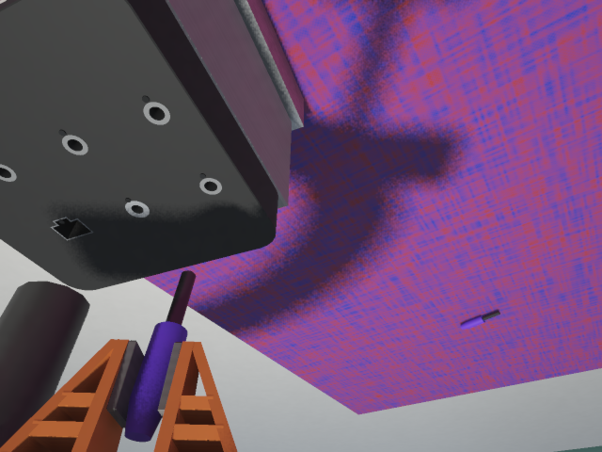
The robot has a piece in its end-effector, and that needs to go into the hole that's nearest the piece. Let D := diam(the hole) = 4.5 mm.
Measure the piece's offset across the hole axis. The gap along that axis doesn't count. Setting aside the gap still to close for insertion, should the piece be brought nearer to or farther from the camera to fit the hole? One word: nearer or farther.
farther
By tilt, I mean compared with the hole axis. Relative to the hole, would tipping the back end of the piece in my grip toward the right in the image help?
Yes
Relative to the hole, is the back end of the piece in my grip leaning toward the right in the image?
No
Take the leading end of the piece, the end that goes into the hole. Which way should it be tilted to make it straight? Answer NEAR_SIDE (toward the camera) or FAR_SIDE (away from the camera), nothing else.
NEAR_SIDE
